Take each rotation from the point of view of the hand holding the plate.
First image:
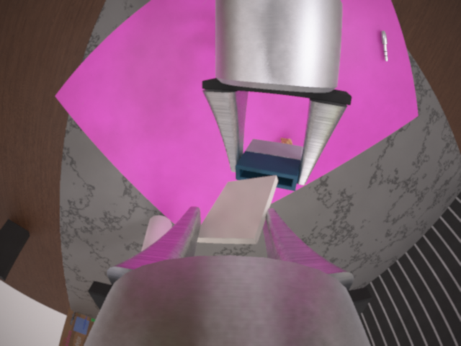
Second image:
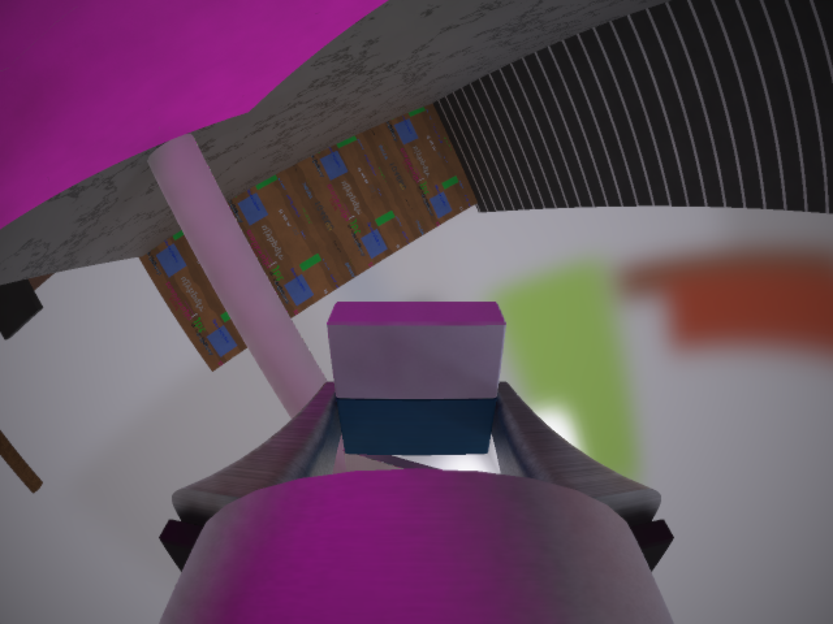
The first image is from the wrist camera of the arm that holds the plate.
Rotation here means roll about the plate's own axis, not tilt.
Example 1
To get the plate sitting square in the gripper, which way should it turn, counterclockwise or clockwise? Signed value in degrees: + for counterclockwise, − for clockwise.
-23

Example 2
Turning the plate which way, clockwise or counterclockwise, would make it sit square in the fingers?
Clockwise
